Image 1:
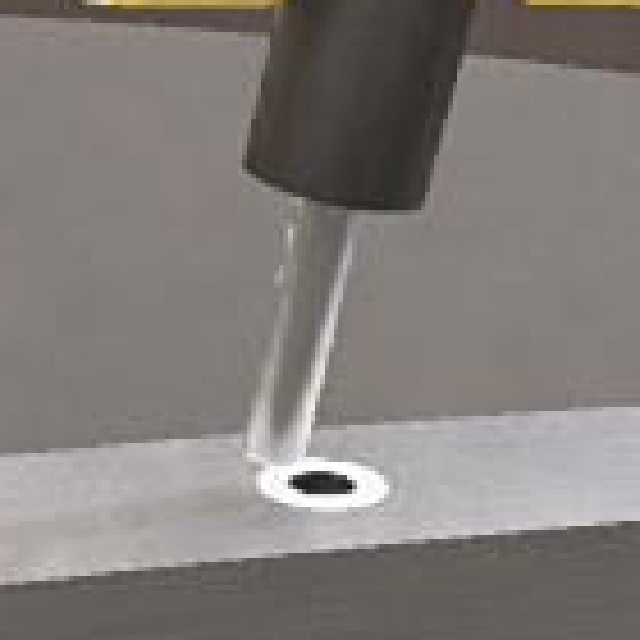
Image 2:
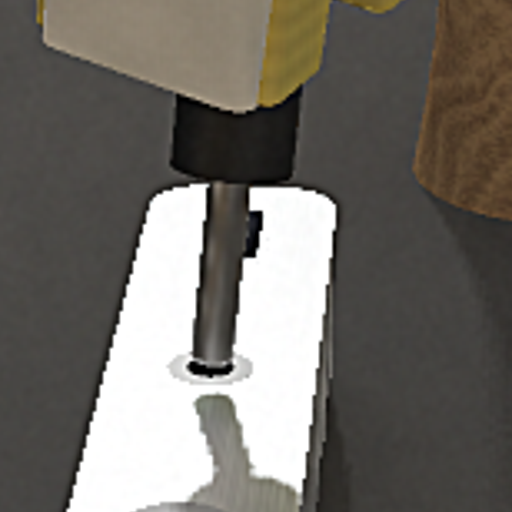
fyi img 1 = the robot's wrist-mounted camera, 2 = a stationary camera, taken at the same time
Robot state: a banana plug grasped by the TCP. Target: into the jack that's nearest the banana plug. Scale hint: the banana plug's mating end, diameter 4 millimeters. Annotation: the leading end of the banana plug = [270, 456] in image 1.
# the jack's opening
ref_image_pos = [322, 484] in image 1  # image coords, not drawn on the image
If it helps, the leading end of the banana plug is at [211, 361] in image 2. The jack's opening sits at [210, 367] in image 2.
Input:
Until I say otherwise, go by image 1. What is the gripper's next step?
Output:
Swing the banana plug's top 9° left, pivoting on its leading end. Move the banana plug 3.3 mm right and 1.6 mm farther from the camera. Then slide it straight in.

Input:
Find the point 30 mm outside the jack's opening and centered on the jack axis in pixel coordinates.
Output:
[352, 11]

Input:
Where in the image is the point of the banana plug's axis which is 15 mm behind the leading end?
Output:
[323, 229]

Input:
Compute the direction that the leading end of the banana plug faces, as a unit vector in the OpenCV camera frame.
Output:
[-0.24, 0.85, 0.47]

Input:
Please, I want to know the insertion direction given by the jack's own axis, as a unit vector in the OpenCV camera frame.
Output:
[-0.08, 0.88, 0.48]

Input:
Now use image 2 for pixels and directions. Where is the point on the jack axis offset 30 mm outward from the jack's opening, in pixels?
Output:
[214, 57]

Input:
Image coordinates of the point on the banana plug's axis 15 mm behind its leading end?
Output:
[227, 201]

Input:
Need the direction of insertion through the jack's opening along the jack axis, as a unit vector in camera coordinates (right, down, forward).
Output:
[0.03, 0.89, 0.45]

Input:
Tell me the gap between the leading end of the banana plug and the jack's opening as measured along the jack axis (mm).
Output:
2.3

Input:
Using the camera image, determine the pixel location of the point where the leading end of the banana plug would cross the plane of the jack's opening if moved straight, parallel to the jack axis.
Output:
[211, 384]

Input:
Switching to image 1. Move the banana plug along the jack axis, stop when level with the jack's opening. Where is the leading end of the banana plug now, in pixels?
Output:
[269, 491]

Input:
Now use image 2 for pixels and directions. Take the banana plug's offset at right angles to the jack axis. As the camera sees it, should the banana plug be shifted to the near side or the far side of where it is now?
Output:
the far side
